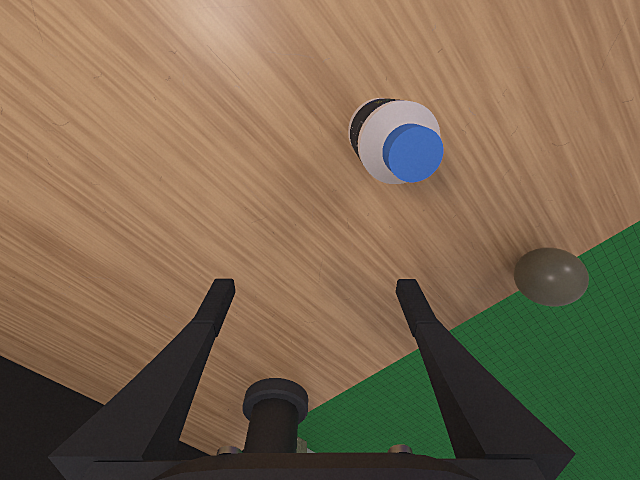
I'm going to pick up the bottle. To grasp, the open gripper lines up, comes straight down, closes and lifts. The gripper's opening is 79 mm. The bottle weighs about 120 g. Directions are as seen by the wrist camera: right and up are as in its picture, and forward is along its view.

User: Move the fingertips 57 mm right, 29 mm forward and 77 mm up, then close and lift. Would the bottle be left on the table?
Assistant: No
